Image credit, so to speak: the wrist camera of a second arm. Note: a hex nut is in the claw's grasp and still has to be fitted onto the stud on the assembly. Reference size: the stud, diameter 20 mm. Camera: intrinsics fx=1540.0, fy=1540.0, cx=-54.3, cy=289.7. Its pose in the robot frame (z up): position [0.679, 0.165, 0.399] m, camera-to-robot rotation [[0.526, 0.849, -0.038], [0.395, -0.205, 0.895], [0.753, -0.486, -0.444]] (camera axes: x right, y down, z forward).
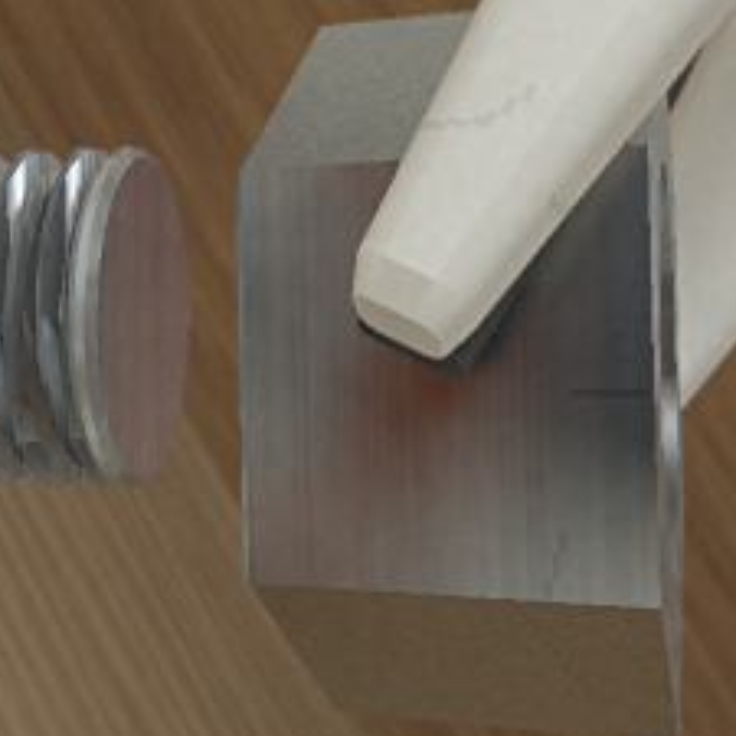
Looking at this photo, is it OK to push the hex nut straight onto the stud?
Not yet. Tilt the hex nut's tail end 3° away from the camera, pivoting on its leading end. Move the hex nut 3 mm up in the image and 1 mm towards the camera. Then guide it straight on.
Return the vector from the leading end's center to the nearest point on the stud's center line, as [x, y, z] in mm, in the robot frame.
[-2.3, -0.1, 1.3]
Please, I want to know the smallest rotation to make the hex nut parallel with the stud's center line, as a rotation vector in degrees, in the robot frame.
[-2, 2, 1]
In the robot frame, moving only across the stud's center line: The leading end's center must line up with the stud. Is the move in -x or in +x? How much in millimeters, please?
2 mm -x
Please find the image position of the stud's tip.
(147, 317)
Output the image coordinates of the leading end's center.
(323, 366)
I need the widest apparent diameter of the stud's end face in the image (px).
322
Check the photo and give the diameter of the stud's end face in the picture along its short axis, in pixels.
91
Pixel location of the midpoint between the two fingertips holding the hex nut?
(450, 486)
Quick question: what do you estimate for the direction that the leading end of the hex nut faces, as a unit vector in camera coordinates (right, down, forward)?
[-0.89, 0.03, 0.46]
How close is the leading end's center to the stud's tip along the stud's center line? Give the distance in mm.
10 mm
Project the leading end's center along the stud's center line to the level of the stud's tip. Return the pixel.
(150, 363)
